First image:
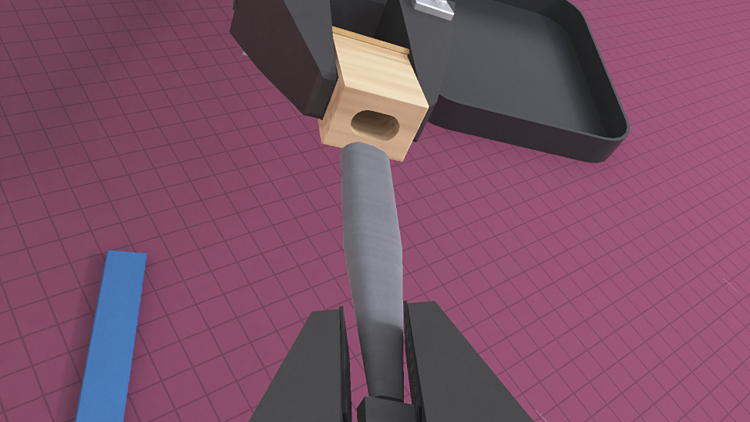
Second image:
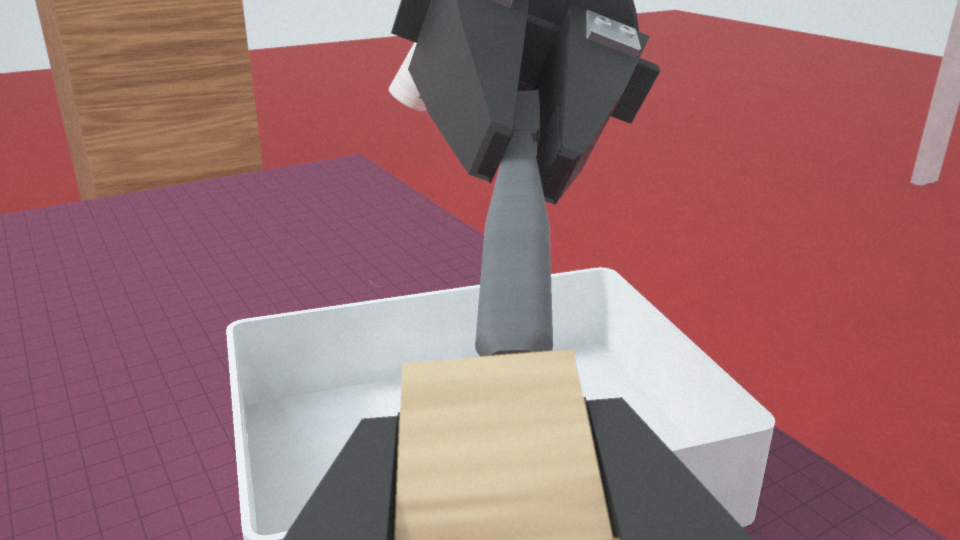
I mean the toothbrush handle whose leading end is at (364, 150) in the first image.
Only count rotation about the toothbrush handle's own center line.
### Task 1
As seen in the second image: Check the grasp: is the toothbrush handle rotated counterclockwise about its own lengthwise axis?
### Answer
Yes
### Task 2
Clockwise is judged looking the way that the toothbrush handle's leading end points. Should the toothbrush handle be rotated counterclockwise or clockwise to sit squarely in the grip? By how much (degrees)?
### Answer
26° counterclockwise
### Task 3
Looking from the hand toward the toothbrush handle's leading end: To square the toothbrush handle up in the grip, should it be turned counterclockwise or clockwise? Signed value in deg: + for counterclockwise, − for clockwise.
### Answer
26
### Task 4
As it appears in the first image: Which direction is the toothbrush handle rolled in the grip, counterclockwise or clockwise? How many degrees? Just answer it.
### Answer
26° clockwise
